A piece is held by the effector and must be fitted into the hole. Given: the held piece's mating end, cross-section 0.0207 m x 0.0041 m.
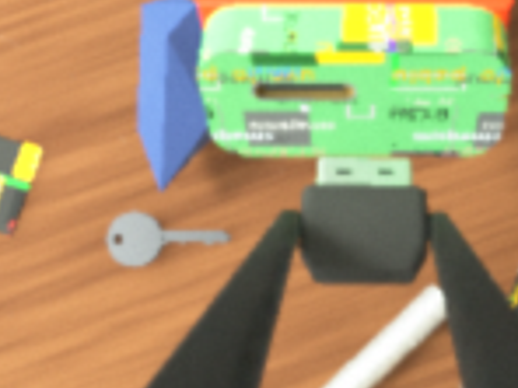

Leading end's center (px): [365, 163]
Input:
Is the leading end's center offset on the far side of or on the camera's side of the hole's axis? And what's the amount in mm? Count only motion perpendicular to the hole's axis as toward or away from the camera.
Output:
Far side, 14.1 mm
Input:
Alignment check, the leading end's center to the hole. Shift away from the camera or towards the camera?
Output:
Towards
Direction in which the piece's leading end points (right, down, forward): [0.01, -0.80, 0.60]
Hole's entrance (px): [303, 91]
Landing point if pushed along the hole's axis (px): [365, 137]
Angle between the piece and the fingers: 39 degrees
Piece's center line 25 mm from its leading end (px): [363, 259]
